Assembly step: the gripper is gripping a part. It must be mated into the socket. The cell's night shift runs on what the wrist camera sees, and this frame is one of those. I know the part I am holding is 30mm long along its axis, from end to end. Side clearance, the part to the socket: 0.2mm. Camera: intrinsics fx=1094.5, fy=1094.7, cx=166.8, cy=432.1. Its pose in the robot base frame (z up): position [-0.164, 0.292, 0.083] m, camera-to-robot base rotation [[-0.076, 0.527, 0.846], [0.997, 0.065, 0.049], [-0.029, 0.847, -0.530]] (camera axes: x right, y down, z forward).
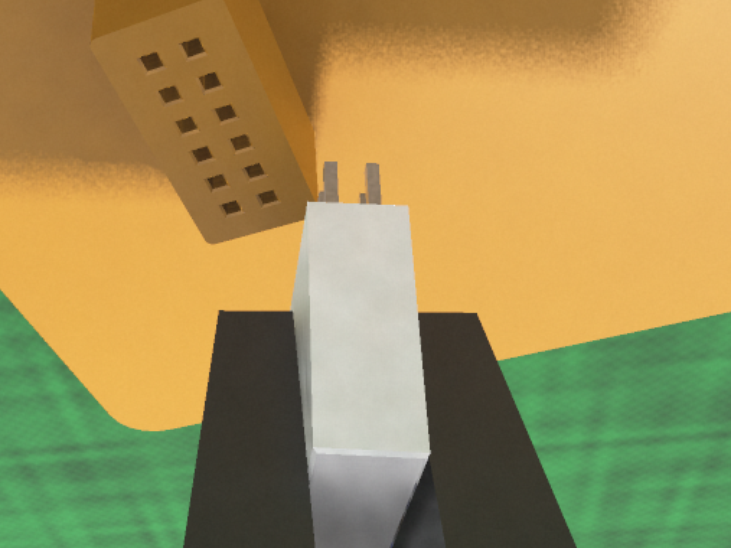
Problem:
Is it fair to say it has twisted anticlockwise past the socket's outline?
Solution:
No

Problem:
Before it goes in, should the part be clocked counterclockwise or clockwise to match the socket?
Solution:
counterclockwise

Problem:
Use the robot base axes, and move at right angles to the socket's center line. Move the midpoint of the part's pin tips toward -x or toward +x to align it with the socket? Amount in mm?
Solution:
-x, 10 mm

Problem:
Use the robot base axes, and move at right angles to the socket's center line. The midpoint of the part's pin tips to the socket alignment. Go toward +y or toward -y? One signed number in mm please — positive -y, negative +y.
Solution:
12

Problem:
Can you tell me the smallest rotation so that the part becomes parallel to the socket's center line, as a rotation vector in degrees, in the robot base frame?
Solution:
[-1, 0, 0]

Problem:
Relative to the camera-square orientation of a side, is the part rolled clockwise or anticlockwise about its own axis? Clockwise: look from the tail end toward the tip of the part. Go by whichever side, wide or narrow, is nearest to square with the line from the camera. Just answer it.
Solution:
clockwise

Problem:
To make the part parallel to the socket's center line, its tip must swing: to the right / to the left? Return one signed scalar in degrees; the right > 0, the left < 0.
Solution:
-1

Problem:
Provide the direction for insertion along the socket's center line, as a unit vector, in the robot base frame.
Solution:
[0.00, 0.00, -1.00]

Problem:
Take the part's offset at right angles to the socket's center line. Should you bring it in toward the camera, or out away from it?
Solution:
In toward the camera

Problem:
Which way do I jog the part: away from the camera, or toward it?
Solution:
toward

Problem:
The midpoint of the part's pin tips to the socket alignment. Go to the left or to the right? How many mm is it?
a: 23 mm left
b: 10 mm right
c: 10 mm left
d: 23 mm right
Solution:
c

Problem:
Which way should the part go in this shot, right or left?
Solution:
It should go left.

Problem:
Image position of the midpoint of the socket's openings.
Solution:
[213, 135]

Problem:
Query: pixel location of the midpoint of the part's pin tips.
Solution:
[336, 237]

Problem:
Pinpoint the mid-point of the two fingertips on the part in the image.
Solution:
[333, 359]

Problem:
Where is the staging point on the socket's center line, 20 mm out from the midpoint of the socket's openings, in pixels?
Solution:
[212, 325]

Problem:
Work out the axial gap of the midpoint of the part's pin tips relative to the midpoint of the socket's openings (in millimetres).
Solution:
2 mm

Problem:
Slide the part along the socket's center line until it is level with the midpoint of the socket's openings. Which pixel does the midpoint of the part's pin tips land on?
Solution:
[335, 225]

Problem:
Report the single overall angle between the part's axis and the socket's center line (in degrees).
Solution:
1 degree
